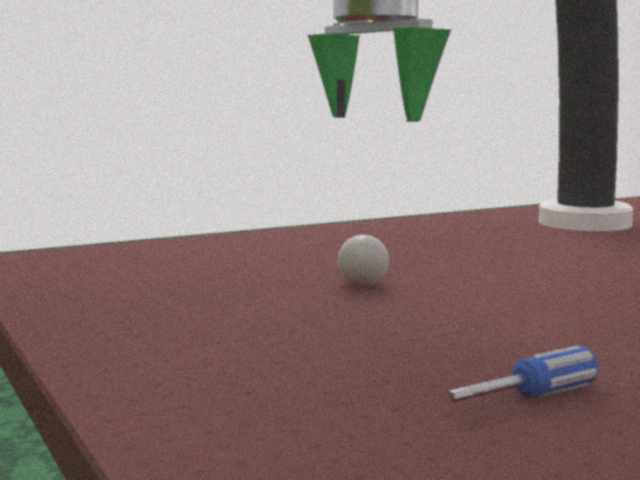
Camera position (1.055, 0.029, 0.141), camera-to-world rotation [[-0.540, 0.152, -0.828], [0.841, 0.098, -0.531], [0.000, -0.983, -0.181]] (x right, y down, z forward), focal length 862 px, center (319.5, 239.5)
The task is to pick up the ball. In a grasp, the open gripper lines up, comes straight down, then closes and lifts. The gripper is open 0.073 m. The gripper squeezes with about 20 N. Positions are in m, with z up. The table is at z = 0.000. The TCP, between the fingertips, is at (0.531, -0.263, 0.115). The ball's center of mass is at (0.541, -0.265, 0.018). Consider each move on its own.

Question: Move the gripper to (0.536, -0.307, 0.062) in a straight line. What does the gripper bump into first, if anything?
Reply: Nothing

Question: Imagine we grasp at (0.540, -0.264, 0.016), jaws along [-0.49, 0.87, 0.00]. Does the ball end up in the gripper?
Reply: Yes

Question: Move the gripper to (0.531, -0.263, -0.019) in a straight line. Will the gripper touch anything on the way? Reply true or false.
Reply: true

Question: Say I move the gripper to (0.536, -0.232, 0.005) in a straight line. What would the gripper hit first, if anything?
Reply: The ball

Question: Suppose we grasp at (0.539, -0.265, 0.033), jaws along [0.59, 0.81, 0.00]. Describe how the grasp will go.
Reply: It slips out of the fingers as they lift.

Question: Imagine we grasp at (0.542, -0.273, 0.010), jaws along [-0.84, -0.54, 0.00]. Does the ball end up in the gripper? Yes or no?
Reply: Yes

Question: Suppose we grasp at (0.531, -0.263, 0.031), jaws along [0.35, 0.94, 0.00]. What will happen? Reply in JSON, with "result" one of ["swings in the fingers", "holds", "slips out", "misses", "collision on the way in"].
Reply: {"result": "slips out"}

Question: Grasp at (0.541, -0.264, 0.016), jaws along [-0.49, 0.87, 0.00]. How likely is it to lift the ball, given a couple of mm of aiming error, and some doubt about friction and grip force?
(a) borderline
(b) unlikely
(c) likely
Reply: c

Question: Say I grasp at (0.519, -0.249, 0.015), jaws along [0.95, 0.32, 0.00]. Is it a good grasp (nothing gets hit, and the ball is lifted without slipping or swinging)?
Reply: No.

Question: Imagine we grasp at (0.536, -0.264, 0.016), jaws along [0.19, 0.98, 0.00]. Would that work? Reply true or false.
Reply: true

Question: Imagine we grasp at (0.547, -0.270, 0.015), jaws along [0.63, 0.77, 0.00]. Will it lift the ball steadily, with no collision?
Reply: Yes.

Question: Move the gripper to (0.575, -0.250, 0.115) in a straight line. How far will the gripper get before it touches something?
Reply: All the way

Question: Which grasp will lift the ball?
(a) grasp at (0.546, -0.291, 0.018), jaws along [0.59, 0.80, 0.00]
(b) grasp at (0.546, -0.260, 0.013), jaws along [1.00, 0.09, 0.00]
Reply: (b)
